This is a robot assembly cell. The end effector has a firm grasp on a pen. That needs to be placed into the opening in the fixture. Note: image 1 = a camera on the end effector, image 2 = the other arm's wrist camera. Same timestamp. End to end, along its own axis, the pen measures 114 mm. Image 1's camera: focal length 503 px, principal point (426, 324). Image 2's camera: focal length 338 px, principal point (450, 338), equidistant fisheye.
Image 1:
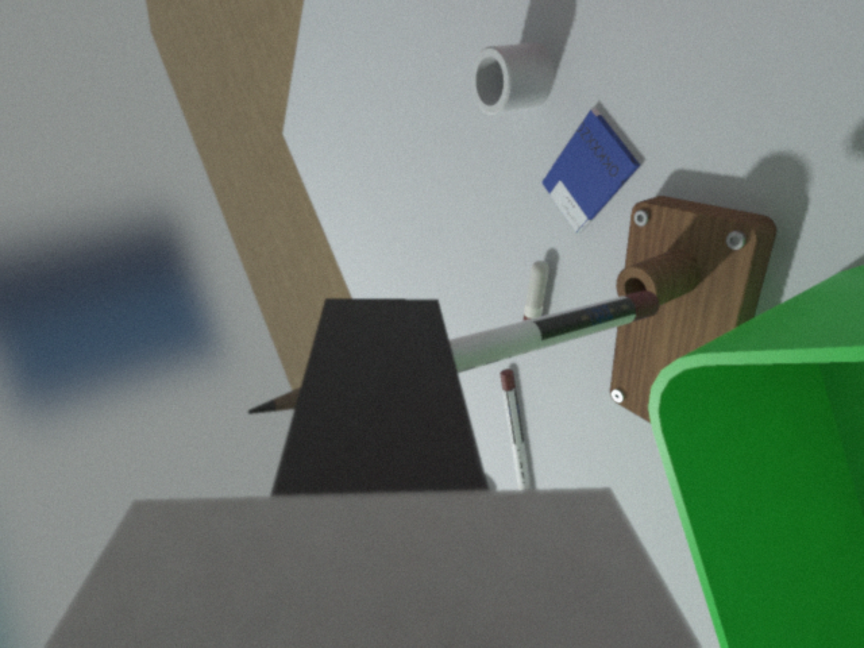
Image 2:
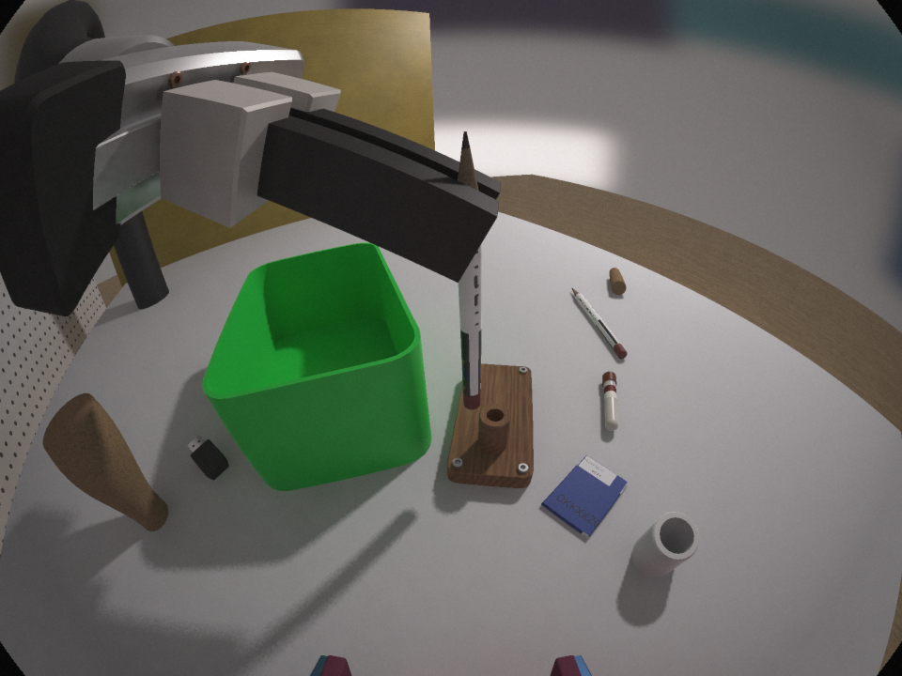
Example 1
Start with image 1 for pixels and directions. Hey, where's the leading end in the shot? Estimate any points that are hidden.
(649, 303)
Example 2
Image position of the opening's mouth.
(635, 289)
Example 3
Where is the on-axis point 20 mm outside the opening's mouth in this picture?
(591, 308)
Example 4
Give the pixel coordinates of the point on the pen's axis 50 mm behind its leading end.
(519, 338)
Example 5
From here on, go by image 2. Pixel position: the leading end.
(471, 404)
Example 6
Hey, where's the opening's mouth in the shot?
(495, 414)
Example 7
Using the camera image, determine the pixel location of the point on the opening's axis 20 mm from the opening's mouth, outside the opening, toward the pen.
(497, 384)
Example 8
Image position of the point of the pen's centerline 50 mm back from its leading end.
(470, 319)
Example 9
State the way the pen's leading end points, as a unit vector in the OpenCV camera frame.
[0.05, 0.74, 0.67]
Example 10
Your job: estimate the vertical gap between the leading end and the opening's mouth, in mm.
8.5 mm
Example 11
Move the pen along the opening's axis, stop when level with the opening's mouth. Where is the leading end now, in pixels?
(471, 416)
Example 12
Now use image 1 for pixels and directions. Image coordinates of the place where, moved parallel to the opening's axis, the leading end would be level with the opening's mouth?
(667, 295)
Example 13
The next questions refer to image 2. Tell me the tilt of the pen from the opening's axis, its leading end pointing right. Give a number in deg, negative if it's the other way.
0.4
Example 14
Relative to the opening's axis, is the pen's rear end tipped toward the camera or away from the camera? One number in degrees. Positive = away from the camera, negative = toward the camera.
-7.3
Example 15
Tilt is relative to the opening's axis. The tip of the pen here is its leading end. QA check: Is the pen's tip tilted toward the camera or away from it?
The tip is tilted 7.3° away from the camera.
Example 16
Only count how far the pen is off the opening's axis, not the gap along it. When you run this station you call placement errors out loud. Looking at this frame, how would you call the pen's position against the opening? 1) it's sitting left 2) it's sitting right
1
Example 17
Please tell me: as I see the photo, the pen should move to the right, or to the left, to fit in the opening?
To the right
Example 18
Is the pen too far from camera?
No
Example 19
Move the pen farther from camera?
Yes
